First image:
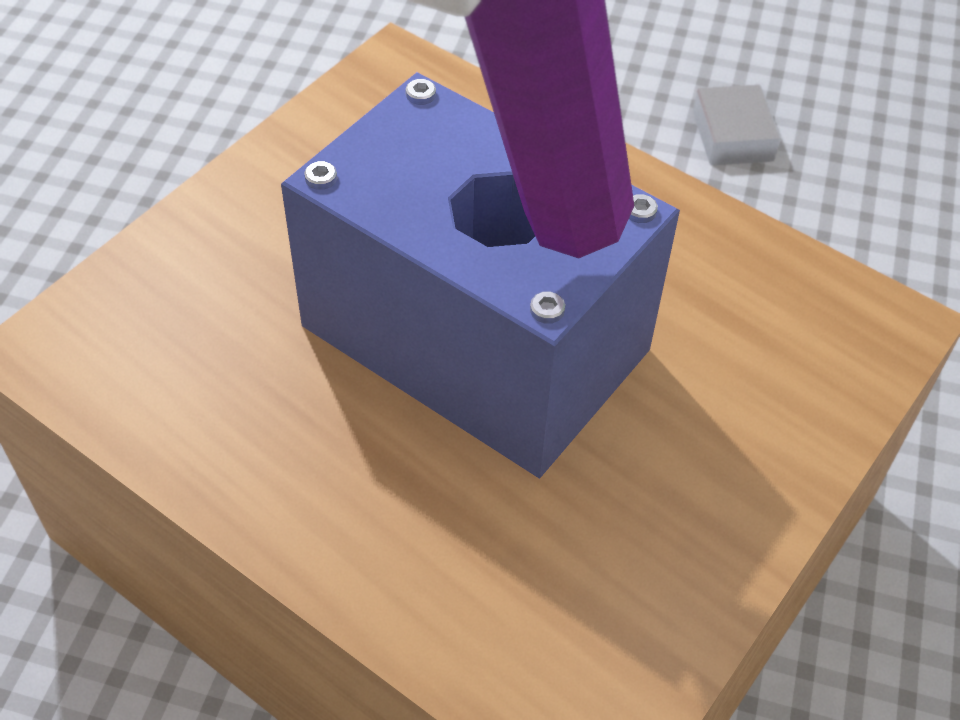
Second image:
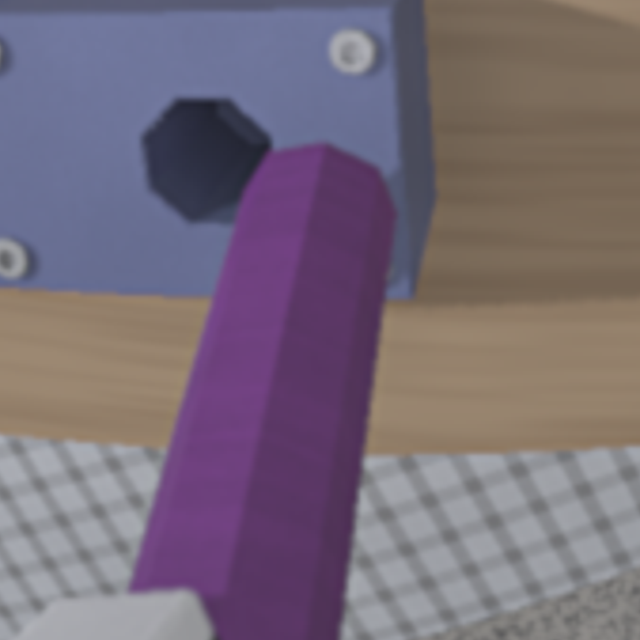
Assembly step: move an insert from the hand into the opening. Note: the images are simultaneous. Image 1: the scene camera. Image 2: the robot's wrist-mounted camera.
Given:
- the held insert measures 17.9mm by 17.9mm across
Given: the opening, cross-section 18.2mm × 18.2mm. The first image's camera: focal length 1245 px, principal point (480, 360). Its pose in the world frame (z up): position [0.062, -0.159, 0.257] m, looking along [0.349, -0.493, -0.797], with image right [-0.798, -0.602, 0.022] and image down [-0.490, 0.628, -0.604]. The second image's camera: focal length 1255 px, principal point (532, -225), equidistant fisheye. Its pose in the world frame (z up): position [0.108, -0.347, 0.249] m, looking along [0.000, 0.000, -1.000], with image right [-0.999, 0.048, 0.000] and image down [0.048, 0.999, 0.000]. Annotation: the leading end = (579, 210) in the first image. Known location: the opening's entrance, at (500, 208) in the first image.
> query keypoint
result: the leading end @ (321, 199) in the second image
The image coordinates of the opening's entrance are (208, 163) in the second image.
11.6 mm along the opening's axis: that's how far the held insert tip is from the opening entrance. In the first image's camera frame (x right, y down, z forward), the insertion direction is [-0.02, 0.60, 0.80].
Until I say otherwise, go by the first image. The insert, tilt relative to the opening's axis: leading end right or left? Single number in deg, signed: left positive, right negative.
-10

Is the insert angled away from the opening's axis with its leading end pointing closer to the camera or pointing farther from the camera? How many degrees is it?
farther, 16°

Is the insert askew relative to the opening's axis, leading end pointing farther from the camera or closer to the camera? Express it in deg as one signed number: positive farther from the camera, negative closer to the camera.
16

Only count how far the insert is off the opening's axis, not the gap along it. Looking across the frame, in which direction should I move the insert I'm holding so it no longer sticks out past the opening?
To the left.

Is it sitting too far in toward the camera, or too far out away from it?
Too far in toward the camera

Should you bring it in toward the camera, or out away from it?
Out away from it
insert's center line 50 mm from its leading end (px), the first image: (540, 37)
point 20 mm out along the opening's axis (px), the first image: (504, 128)
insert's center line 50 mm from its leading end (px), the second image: (254, 509)
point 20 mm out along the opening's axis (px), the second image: (168, 211)
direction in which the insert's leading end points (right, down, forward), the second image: [0.00, -0.32, 0.95]
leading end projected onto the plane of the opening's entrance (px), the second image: (335, 171)
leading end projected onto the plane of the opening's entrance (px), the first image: (574, 254)
